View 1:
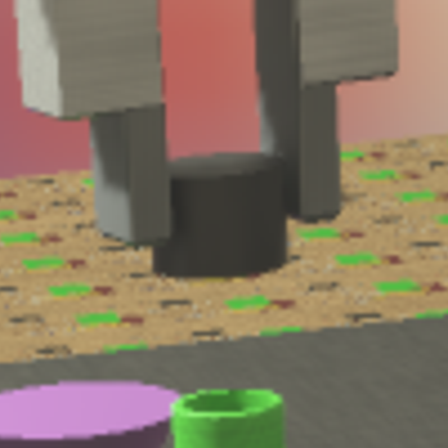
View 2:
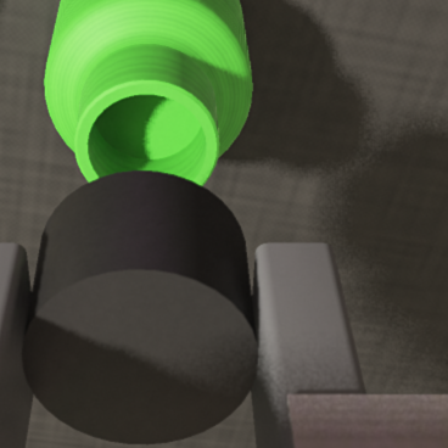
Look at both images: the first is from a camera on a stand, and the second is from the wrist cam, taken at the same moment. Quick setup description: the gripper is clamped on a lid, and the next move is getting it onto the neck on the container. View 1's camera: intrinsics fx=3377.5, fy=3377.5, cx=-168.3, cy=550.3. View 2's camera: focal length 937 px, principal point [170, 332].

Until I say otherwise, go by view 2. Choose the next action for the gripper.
It's lined up and straight, so guide it straight on.
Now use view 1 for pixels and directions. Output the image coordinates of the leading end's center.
[220, 266]
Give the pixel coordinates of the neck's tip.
[227, 401]
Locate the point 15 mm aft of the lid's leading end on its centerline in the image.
[216, 180]
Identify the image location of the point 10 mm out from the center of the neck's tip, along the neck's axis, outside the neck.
[224, 345]
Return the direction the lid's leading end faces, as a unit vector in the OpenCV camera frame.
[0.08, 0.96, 0.27]
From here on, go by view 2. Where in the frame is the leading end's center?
[143, 258]
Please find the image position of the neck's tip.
[146, 149]
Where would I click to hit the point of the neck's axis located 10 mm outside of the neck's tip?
[145, 189]
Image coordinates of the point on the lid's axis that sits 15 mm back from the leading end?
[140, 346]
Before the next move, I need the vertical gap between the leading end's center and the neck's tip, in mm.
24 mm
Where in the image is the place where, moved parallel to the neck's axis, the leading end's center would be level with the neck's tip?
[146, 150]
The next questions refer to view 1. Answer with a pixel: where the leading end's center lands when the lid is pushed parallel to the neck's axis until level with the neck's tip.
[228, 402]
